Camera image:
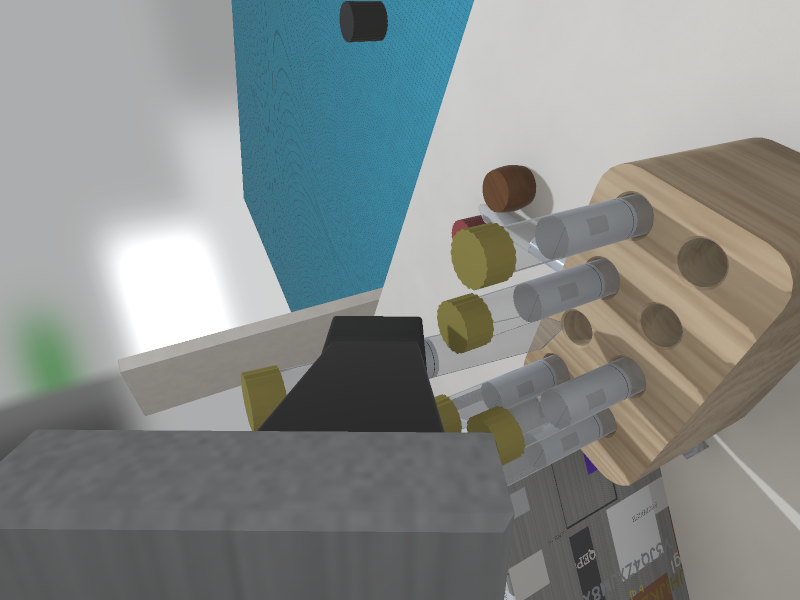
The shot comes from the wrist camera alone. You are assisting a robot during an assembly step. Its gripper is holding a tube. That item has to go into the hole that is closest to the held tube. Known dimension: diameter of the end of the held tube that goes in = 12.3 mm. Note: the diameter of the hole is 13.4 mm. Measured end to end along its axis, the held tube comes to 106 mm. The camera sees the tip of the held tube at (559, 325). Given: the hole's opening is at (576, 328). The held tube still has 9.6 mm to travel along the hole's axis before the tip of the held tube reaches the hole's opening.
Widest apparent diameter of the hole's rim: 38 px
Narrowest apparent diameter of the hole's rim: 26 px
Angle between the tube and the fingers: 63.1°
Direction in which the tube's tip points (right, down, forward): [0.89, -0.16, 0.42]
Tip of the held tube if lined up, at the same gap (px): (556, 336)
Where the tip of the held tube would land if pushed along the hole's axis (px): (580, 317)

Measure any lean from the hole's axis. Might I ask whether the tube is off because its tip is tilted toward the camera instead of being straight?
No

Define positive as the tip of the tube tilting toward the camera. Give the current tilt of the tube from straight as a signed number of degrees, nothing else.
-1.8

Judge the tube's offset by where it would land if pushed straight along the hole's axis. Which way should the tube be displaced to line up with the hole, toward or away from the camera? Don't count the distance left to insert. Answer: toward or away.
away

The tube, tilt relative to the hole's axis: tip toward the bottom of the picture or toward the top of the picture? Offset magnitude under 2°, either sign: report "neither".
Down

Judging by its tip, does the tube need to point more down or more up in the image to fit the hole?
up
